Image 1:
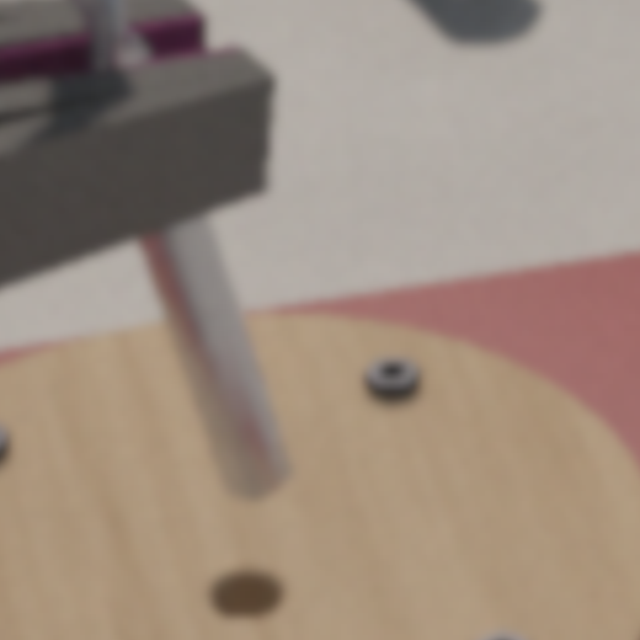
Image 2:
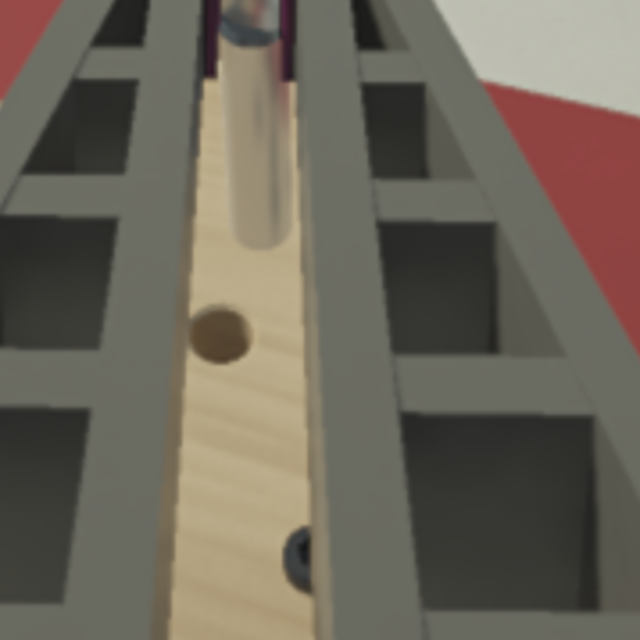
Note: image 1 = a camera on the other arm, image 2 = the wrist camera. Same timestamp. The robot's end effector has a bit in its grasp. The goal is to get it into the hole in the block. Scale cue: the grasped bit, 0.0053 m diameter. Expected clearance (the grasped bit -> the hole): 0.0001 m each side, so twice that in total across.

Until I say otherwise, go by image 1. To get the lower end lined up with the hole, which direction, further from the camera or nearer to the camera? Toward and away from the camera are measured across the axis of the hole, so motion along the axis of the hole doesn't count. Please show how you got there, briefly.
Image 1: lower end at (259, 480), hole at (246, 593)
Image 2: lower end at (261, 224), hole at (221, 333)
Let g be the gap along the axis, d the offset away from image 1's camera, and s the offset to the right in image 1
s ≈ 1.6 mm
In image 1 it looks 8.0 mm out along the axis: 0.79 g + 0.61 d = 8.0
In image 2 it looks 3.4 mm across the axis (right is positive): -0.87 d + 0.49 s = 3.4
Solving: g = 12.4 mm, d = -3.0 mm
Final answer: Further
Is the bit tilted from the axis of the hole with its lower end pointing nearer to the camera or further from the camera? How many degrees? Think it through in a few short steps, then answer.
If it were straight, the bit would be seen about 54° from end-on
It's seen about 51° from end-on
Its back end leans 54 - 51 = 3° nearer to the camera, so its lower end points further from the camera
Final answer: 3 degrees further
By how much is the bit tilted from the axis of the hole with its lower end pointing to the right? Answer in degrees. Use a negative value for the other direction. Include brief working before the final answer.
Lower end at (259, 480)
30 mm back along its center line: (146, 148)
If it were straight, that would be at (229, 117)
The difference has a component of 85.3 px to the left
At about 15.03 px/mm, that's 85.3 / 15.03 = 5.7 mm
Its back end leans asin(5.7 / 30) = 11° that way, so its lower end points to the right
Final answer: 11
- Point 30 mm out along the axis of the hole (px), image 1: (217, 252)
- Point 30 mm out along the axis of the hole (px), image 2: (216, 56)
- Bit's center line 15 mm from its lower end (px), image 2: (256, 112)
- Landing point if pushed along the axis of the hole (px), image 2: (261, 332)
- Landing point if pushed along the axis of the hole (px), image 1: (270, 616)
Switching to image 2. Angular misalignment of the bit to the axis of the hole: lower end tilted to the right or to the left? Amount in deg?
2 degrees right
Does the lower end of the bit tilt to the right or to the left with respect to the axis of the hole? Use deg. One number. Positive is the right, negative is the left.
2
